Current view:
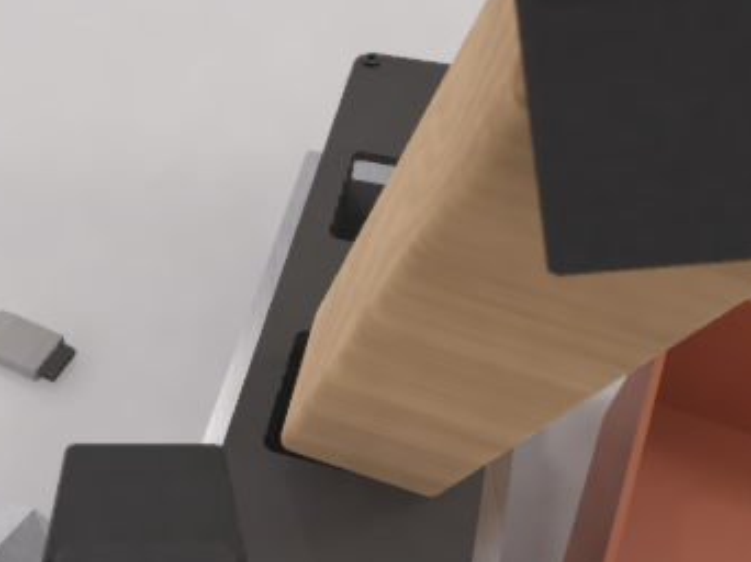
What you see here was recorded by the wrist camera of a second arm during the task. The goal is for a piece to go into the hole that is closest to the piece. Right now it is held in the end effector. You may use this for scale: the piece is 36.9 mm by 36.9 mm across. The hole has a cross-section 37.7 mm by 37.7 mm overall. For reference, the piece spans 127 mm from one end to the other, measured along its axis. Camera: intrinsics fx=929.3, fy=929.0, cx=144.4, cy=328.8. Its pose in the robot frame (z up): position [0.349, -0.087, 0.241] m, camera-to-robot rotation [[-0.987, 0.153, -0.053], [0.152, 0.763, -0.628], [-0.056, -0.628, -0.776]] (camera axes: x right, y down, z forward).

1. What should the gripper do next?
Swing the piece's top 11° left and 14° away from the camera, pivoting on its bottom. Move the piece 3.9 mm left and 2.8 mm away from the camera. Then slide it straight in.
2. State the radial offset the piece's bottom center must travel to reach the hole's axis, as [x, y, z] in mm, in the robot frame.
[2.2, -4.3, 0.0]
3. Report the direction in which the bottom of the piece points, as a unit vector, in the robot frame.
[0.05, -0.30, -0.95]
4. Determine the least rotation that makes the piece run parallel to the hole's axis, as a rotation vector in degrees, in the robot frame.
[18, 3, 0]
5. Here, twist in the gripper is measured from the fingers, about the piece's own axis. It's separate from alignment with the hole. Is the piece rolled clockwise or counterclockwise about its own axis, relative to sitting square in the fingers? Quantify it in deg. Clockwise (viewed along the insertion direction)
counterclockwise, 5°
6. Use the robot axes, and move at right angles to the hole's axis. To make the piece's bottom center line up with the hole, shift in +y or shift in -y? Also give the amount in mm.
-y, 4.3 mm
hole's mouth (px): (357, 404)
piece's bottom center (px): (376, 398)
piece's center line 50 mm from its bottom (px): (452, 312)
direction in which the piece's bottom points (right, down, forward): [-0.04, 0.38, 0.93]
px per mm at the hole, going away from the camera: 3.4
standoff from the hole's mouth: 7.9 mm
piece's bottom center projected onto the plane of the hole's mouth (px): (372, 417)
